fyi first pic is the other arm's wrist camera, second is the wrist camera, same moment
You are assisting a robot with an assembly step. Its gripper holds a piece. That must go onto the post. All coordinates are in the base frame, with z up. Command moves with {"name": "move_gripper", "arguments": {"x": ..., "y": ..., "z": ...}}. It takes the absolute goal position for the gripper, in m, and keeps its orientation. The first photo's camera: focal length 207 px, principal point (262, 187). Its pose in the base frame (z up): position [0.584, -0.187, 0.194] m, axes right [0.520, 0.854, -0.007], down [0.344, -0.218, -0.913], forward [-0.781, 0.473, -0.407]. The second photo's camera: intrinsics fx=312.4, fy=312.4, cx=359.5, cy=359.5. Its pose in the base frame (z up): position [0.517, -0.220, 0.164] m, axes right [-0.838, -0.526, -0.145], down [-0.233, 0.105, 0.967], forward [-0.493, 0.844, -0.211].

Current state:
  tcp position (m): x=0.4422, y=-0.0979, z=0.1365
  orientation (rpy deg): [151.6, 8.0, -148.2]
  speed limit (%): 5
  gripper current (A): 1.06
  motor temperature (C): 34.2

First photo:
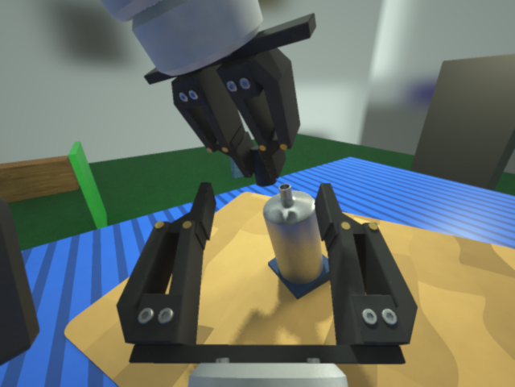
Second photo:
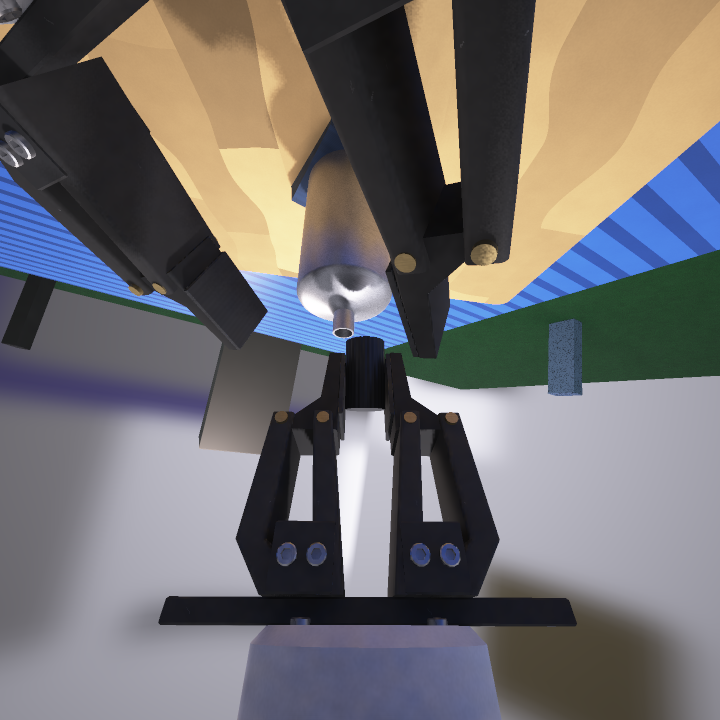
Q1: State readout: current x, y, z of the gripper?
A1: x=0.4422, y=-0.0979, z=0.1365
